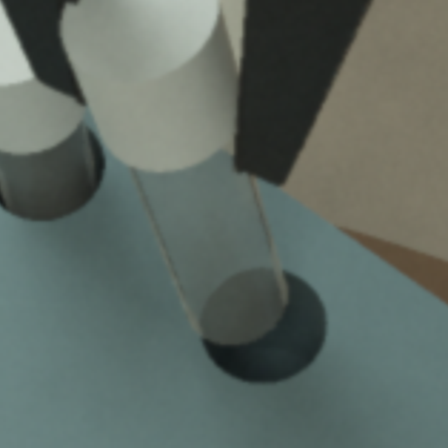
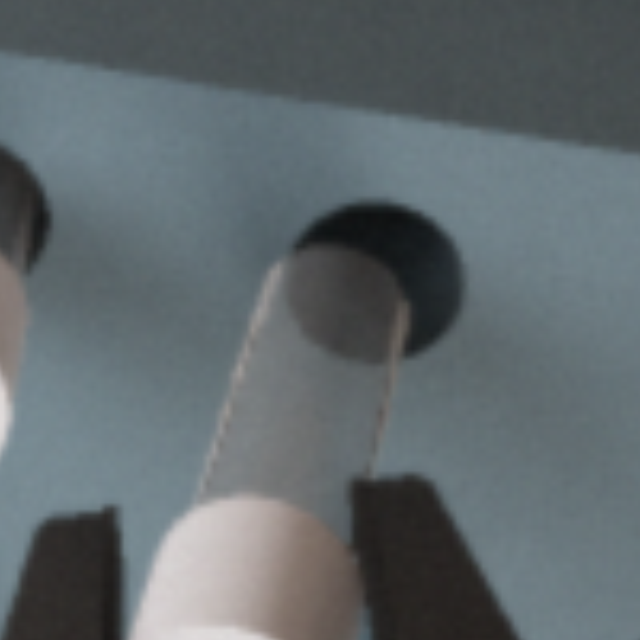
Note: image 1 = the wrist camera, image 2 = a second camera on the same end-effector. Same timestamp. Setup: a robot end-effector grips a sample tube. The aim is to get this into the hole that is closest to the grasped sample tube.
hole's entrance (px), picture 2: (374, 283)
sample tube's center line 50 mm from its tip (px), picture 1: (139, 15)
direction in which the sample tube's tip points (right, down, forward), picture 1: [0.21, 0.36, 0.91]

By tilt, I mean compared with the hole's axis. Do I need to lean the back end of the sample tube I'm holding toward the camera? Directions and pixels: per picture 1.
Yes.

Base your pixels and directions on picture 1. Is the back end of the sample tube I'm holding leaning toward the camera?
No.
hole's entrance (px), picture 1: (263, 325)
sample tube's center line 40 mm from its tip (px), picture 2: (250, 621)
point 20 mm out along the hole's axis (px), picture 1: (258, 240)

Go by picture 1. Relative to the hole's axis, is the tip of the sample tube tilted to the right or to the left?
right
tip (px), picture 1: (237, 303)
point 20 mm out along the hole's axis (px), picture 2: (381, 421)
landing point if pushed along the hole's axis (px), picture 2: (335, 285)
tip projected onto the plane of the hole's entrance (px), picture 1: (238, 315)
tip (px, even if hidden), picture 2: (335, 305)

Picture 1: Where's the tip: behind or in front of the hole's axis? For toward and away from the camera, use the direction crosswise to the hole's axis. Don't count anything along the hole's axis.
behind

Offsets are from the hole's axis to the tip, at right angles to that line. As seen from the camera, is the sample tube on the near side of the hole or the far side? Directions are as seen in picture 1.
far

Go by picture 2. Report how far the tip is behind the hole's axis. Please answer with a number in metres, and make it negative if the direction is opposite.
0.0001
